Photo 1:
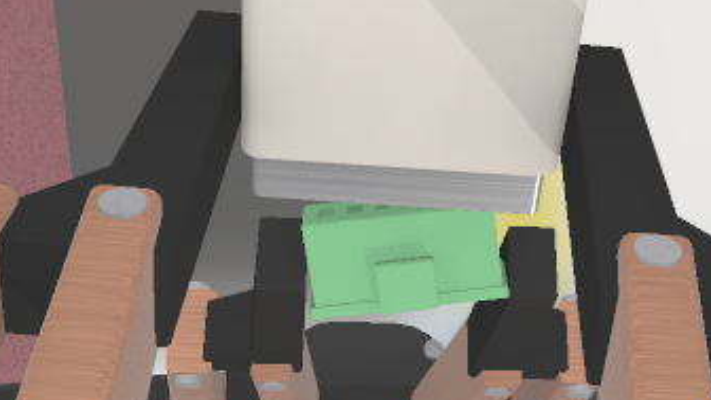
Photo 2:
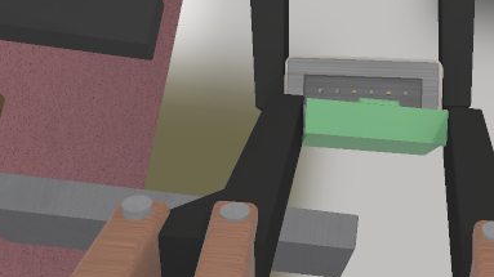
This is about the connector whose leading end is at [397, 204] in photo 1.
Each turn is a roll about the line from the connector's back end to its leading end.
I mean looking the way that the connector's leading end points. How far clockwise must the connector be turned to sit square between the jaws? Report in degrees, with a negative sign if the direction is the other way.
2
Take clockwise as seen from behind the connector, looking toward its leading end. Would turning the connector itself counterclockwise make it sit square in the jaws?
No
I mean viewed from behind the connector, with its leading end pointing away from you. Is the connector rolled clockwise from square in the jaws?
No
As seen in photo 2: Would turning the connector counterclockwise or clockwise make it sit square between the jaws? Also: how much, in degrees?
Clockwise, 2°
